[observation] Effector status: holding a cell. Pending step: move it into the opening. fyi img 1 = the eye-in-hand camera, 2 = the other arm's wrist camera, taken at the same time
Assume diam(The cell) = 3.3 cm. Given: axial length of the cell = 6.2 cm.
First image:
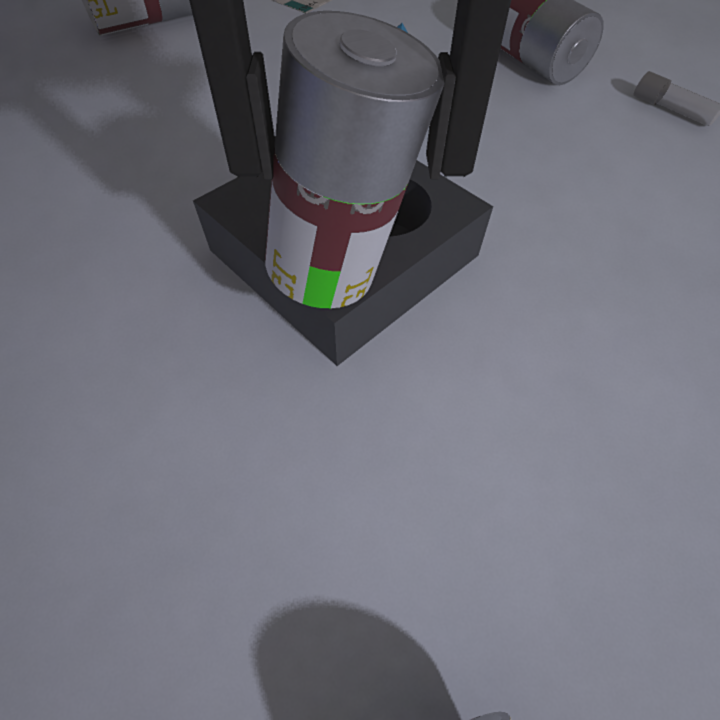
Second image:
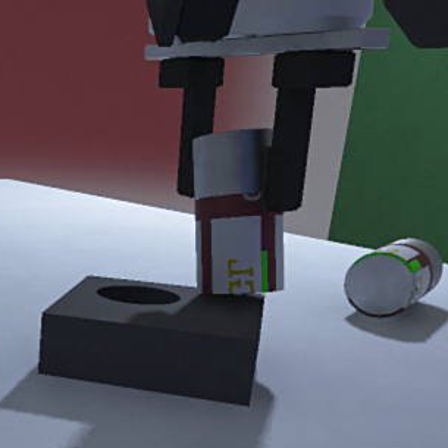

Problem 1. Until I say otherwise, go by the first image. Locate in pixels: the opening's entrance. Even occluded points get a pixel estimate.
(383, 203)
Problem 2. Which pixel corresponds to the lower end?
(320, 266)
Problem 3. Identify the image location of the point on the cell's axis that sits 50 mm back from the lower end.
(355, 105)
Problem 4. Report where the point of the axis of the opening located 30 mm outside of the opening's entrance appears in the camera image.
(389, 119)
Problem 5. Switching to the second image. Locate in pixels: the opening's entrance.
(138, 294)
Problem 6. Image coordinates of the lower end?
(239, 292)
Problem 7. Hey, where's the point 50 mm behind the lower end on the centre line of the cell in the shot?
(237, 164)
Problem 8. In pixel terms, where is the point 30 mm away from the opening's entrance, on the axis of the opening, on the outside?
(145, 220)
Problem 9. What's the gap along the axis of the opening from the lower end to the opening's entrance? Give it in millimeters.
3.4 mm
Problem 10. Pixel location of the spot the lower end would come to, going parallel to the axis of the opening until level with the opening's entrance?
(238, 300)
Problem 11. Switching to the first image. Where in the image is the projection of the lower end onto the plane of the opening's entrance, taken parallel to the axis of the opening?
(320, 274)
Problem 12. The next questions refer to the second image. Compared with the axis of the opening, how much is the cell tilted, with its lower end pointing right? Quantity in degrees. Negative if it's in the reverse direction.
8.3
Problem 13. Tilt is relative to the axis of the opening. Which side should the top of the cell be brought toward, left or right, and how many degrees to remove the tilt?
Right, 8.3°
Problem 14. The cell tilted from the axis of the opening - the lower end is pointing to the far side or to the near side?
near side
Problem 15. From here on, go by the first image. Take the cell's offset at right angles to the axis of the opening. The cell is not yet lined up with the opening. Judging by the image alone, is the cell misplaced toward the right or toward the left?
Toward the left
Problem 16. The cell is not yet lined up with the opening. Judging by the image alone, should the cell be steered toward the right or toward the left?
Toward the right
